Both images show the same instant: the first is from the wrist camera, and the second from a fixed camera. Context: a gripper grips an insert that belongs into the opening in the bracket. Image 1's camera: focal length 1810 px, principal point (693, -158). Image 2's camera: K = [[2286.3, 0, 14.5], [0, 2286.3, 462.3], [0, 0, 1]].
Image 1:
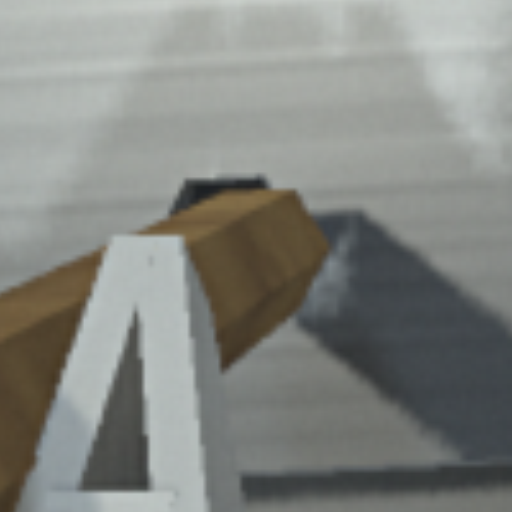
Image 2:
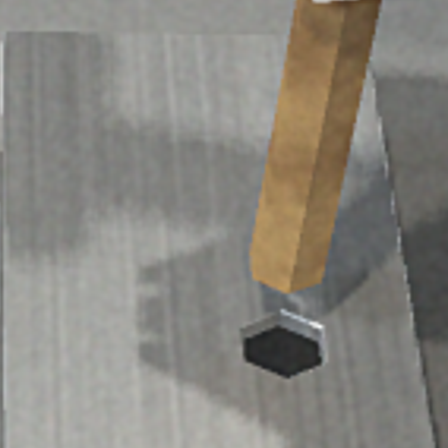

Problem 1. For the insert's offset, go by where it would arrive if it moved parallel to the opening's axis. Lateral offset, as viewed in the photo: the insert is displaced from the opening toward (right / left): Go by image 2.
Left
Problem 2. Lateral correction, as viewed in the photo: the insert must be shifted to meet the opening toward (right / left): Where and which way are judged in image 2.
Right
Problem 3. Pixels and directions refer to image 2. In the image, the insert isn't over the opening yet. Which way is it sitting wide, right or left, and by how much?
Left, 1.1 mm
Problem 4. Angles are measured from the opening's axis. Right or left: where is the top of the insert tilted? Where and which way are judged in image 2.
right
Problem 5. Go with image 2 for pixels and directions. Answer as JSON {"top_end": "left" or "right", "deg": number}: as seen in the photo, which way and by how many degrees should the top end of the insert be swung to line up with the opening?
{"top_end": "left", "deg": 2}
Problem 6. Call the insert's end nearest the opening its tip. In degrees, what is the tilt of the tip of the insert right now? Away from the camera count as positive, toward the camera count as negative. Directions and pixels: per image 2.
-5°
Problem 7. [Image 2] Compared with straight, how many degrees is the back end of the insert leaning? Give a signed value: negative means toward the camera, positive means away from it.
+5°
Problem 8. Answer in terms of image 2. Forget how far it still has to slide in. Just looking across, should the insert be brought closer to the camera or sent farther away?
closer
